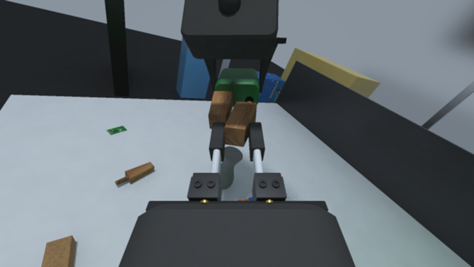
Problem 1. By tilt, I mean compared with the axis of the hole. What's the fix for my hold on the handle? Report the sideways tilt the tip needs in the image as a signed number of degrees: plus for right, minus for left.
-10°

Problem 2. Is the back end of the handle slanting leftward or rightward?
It slants leftward.

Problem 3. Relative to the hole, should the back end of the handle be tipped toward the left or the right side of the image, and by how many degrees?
Toward the right side, 10 degrees

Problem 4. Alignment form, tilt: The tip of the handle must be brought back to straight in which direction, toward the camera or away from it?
The tip must be brought back 5° toward the camera.

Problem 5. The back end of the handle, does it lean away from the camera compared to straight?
No
